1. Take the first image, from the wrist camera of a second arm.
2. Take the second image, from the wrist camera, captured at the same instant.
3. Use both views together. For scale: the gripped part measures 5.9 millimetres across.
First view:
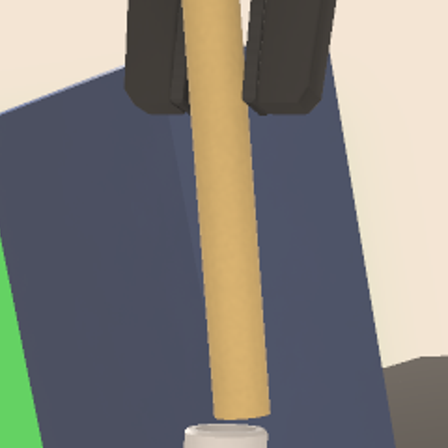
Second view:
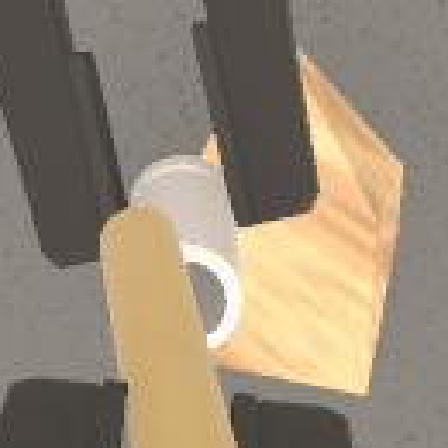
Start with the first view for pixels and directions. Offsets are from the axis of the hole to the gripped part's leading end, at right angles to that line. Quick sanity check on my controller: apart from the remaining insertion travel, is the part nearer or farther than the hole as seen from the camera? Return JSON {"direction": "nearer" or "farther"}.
{"direction": "nearer"}

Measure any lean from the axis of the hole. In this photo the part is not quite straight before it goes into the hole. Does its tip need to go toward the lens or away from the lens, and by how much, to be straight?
Toward the lens, 2°

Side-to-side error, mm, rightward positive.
2 mm

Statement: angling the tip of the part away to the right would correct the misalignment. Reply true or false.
false

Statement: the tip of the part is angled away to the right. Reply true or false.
true

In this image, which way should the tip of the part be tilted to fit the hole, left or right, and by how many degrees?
Left, 5 degrees
